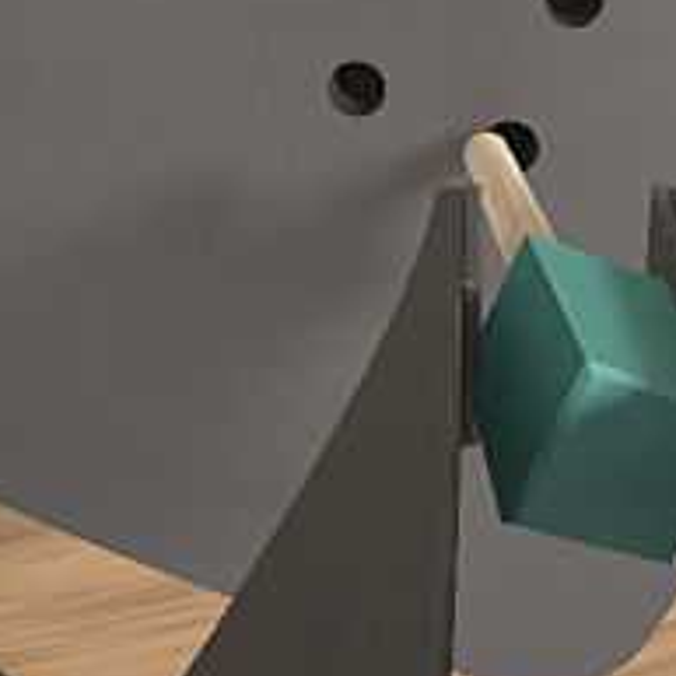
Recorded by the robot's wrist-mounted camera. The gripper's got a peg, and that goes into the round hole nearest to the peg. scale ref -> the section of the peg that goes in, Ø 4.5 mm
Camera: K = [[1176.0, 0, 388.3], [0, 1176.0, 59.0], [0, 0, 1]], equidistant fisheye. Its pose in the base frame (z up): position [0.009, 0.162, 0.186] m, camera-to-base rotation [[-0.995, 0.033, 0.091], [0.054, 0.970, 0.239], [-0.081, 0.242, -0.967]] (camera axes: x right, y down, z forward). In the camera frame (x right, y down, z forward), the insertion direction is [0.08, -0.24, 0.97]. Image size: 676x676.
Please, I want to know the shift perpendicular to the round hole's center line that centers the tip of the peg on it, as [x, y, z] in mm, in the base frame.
[-2.5, 1.1, 0.0]
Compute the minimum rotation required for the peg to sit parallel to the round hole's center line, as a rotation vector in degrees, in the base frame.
[-1, 8, 0]
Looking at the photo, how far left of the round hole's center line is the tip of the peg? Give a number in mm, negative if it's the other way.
2.5
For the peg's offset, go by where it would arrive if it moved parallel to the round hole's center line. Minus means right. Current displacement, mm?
2.5 mm
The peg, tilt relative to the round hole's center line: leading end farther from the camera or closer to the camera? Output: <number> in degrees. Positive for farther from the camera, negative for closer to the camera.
1
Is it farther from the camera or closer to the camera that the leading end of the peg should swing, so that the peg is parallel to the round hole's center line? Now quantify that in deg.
Closer, 1 degree
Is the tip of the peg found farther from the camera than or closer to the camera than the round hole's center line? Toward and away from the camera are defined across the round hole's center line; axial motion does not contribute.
Closer
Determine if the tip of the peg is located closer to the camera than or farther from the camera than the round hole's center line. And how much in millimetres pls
Closer, 1.1 mm
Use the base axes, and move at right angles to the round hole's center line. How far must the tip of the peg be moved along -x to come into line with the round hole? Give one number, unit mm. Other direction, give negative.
2.5
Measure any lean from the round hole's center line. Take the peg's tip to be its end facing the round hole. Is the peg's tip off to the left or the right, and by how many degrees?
The left, 8°
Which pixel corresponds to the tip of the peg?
[485, 153]
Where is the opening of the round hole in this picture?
[510, 148]
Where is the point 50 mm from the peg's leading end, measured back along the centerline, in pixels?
[593, 386]
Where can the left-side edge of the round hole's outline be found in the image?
[481, 149]
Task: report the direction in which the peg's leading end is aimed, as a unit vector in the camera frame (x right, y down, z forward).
[-0.06, -0.21, 0.98]
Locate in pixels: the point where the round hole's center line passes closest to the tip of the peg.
[510, 162]
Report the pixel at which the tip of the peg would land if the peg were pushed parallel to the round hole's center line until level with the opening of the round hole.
[485, 139]
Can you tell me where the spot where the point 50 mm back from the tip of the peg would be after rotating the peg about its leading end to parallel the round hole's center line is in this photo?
[482, 409]
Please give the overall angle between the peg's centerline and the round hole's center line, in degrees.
8 degrees
